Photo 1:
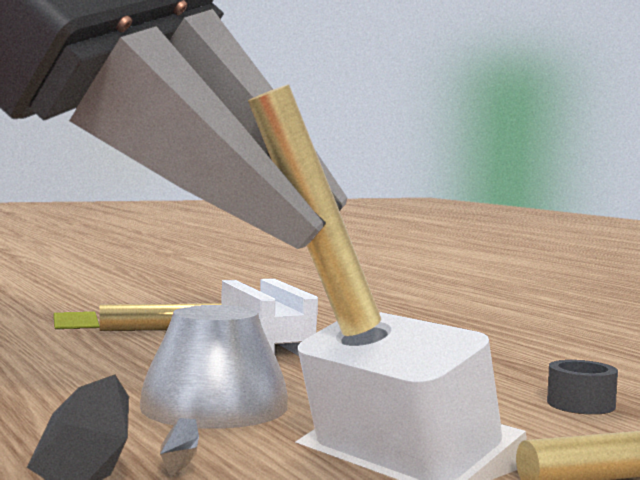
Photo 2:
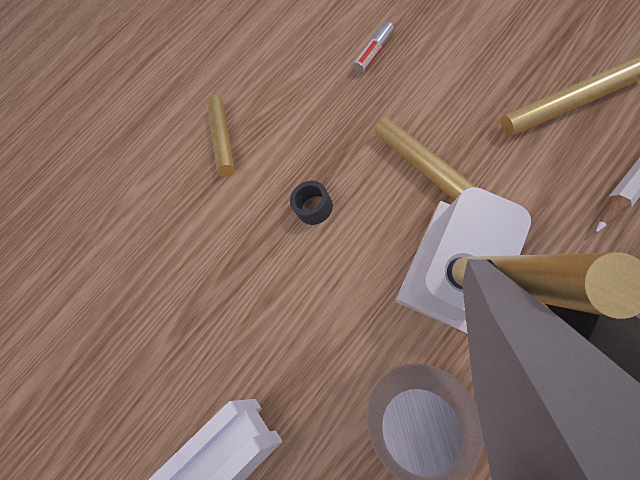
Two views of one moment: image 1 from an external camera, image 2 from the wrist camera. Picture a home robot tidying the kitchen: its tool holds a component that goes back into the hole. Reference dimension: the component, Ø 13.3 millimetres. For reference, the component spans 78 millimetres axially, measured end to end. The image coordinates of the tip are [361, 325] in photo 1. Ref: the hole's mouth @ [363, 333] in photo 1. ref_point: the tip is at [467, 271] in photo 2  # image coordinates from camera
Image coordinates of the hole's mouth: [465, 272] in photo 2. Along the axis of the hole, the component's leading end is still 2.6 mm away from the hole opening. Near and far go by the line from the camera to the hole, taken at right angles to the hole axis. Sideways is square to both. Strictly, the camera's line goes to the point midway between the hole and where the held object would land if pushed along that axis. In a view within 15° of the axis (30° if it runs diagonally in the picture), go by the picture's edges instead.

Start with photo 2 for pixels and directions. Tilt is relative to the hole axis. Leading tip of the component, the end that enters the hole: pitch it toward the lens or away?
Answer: Toward the lens
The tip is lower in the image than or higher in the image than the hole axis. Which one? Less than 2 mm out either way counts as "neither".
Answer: neither
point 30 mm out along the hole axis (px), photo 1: [347, 244]
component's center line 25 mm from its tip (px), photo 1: [332, 253]
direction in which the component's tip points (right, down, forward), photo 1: [0.36, 0.91, 0.21]
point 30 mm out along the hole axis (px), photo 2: [498, 258]
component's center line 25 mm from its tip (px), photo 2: [495, 274]
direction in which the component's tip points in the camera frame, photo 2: [0.05, 0.06, 1.00]
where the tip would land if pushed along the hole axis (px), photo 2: [465, 273]
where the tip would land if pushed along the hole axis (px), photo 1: [363, 333]
